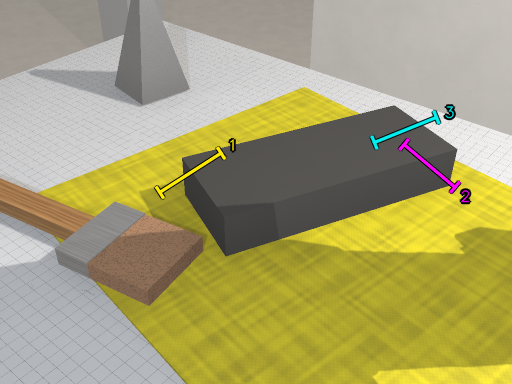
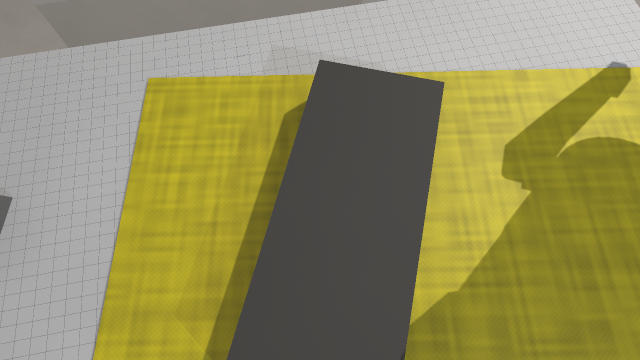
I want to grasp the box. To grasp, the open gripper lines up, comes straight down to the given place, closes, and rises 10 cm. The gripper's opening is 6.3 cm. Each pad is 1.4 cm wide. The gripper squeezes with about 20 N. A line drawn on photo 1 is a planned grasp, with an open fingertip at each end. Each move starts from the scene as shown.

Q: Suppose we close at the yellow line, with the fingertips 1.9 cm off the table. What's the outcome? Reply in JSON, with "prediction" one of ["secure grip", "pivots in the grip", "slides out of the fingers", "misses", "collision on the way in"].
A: {"prediction": "slides out of the fingers"}

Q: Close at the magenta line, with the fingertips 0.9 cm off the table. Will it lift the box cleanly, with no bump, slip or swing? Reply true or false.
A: false
